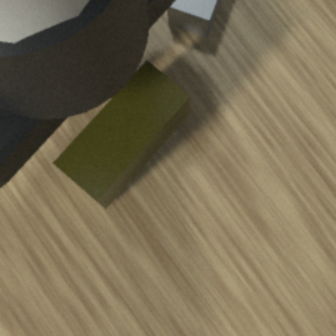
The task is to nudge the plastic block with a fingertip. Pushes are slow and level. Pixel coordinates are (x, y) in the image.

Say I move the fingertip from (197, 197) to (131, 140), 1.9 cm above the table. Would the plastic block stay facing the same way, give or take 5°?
Yes
